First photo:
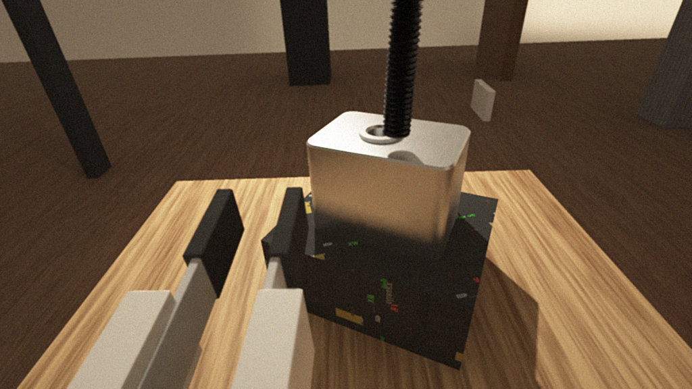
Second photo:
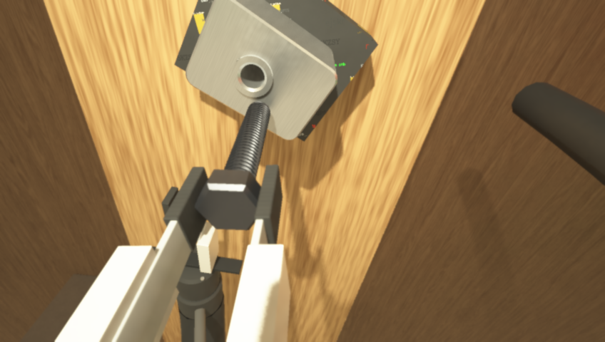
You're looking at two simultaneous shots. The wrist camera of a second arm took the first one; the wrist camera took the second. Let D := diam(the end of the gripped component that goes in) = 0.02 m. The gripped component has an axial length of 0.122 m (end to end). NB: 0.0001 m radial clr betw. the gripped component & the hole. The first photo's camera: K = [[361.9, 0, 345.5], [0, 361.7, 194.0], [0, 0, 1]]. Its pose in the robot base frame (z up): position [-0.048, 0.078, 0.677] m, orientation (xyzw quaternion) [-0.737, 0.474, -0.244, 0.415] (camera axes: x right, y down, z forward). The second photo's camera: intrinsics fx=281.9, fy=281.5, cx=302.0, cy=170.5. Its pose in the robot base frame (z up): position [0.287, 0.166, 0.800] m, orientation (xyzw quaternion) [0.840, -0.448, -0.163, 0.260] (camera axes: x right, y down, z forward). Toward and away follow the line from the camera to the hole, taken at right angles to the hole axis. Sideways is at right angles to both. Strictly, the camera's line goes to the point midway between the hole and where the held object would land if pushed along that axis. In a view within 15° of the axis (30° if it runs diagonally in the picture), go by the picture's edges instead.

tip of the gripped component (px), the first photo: [396, 133]
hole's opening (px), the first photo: [380, 130]
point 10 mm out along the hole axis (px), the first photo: [381, 117]
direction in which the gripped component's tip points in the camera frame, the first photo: [-0.01, 0.85, 0.53]
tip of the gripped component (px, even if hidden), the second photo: [259, 111]
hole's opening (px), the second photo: [252, 77]
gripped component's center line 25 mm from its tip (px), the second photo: [255, 124]
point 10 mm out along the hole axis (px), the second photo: [249, 81]
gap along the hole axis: 8 mm
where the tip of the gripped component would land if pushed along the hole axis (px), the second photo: [260, 107]
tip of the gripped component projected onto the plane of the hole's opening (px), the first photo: [395, 144]

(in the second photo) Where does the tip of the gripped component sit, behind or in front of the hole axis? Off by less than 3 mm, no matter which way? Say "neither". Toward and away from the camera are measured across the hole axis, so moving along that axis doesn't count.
behind

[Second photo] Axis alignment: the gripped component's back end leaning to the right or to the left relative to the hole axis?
right
